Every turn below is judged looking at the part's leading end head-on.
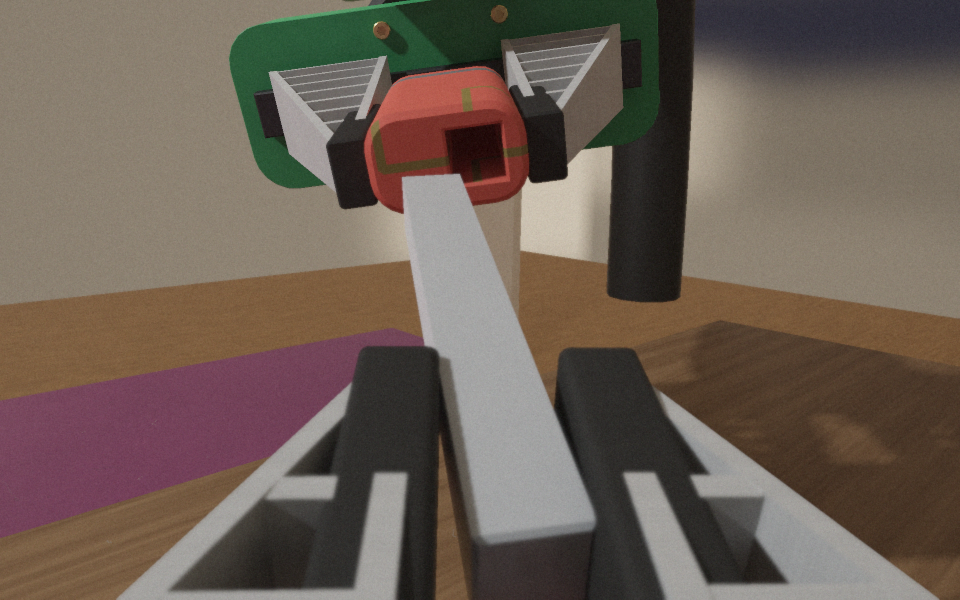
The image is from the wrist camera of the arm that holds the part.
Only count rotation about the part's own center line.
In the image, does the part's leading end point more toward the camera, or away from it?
away
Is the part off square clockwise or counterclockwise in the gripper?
clockwise
